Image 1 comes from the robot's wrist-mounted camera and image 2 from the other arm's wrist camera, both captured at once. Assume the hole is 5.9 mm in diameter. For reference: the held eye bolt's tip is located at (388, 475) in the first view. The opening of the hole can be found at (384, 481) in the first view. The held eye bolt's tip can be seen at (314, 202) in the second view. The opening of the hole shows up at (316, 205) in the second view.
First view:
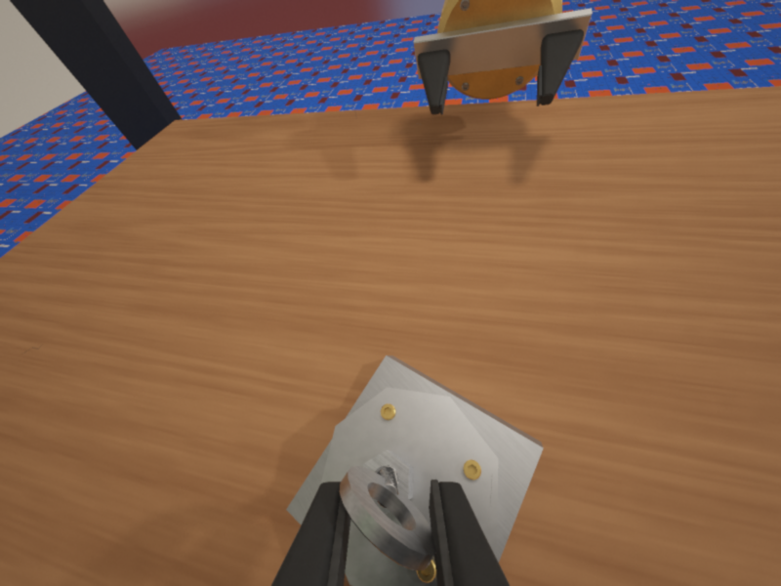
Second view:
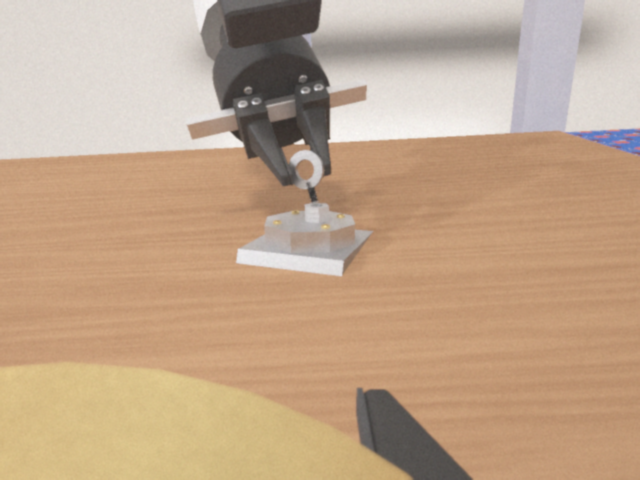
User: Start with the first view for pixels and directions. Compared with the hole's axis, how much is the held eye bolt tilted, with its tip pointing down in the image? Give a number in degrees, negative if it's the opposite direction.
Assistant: -18
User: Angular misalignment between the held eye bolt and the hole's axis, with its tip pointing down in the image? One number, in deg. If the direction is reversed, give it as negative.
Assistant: -18
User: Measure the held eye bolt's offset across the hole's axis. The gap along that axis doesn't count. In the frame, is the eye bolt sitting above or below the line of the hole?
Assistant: Above
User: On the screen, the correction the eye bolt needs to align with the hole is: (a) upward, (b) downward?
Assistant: (b) downward
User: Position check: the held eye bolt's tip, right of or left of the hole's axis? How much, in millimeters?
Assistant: right, 1.2 mm
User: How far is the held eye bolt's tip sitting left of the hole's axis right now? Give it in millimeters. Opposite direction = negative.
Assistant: -1.2
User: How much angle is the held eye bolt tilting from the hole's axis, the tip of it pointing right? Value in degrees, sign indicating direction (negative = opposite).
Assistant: -11
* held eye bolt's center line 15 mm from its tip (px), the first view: (387, 502)
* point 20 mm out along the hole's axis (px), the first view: (363, 484)
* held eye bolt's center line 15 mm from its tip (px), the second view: (307, 176)
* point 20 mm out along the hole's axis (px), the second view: (316, 169)
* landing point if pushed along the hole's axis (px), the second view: (314, 206)
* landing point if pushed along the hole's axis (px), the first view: (389, 475)
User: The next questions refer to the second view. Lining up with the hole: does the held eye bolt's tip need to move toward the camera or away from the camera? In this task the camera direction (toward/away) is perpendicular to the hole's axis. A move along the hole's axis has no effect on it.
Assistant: away
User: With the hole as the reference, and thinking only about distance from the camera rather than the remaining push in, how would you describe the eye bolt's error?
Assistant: Closer to the camera than the target
